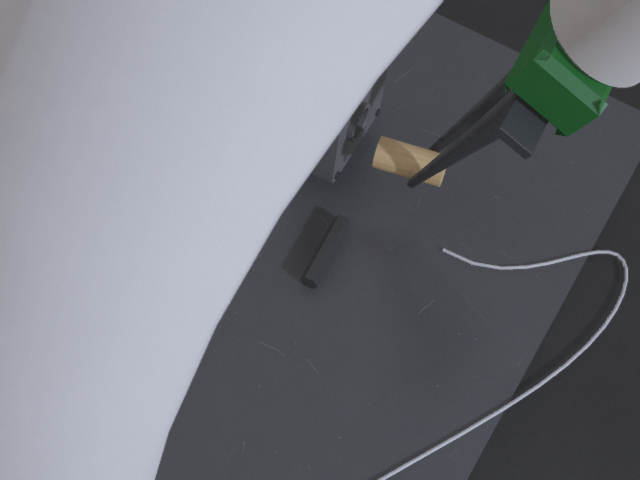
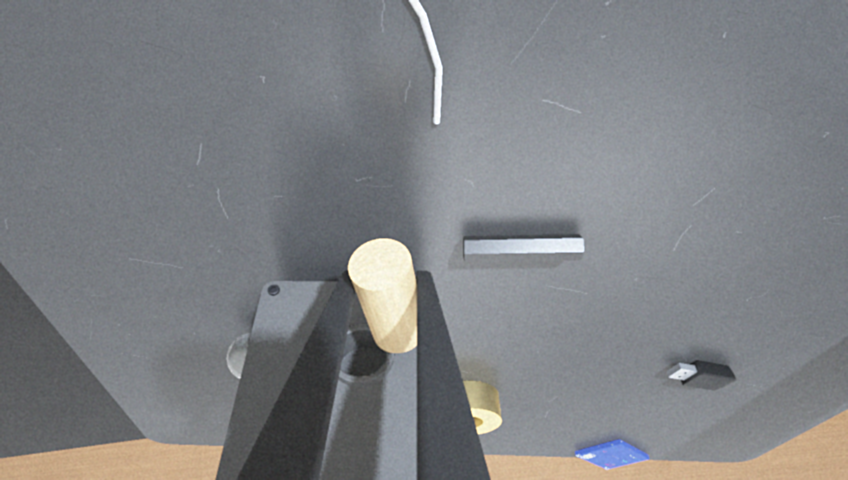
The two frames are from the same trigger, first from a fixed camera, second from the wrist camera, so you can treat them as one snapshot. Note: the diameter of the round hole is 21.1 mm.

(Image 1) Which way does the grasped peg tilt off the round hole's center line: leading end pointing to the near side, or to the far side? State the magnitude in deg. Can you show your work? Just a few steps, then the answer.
If it were straight, the grasped peg would be seen about 80° from end-on
It's seen about 83° from end-on
Its tail end leans 83 - 80 = 3° to the far side, so its leading end points to the near side
Answer: Near side, 3°

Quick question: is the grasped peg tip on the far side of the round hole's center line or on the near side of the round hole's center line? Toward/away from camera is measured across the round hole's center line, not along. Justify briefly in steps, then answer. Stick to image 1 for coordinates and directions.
Image 1: leading end at [377, 151], round hole at [361, 123]
Image 2: leading end at [398, 329], round hole at [361, 351]
Let g be the gap along the axis, d the offset away from image 1's camera, and s the offset downward in image 1
s ≈ 11.8 mm
In image 1 it looks 15.9 mm out along the axis: 0.98 g + 0.2 d = 15.9
In image 2 it looks 5.8 mm out along the axis: 0.48 g + 0.77 d + 0.41 s = 5.8
Solving: g = 18.3 mm, d = -10.2 mm
Answer: Near side

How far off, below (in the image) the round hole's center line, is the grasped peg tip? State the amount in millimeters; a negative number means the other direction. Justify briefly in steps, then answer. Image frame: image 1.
Leading end at [377, 151], round hole at [361, 123]
Gap along the axis ≈ 18.4 mm
Pushed straight in, it lands at [350, 139]
Its miss has a component of 19.0 px toward the bottom of the picture
Scale that way ≈ 1.62 px/mm
Offset = 19.0 / 1.62 = 11.7 mm
Answer: +11.7

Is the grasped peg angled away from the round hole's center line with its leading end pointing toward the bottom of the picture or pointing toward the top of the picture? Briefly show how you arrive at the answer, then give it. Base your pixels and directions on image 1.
Leading end at [377, 151]
30 mm back along its center line: [424, 165]
If it were straight, that would be at [422, 171]
The difference has a component of 6.1 px toward the top of the picture
At about 1.66 px/mm, that's 6.1 / 1.66 = 3.7 mm
Its tail end leans asin(3.7 / 30) = 7° that way, so its leading end points toward the bottom of the picture
Answer: Down

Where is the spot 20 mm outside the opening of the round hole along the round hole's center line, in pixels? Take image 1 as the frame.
[390, 136]

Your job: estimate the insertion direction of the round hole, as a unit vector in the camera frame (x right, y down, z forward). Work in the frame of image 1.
[-0.89, -0.42, 0.19]

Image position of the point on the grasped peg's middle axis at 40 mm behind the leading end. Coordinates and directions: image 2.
[381, 268]

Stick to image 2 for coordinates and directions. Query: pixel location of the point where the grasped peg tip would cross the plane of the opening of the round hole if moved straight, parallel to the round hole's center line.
[399, 352]

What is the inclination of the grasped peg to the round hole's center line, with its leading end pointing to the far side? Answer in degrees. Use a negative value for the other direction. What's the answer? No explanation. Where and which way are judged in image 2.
+1

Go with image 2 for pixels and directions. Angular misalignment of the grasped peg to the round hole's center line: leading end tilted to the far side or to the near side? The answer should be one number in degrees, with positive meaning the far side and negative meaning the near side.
+1

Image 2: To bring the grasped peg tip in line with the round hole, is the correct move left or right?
Left

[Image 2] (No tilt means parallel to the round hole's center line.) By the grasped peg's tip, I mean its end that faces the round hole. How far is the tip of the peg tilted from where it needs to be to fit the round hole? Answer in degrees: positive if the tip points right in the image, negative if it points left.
+7°

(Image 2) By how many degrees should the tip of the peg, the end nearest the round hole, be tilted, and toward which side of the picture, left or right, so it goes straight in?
7° to the left
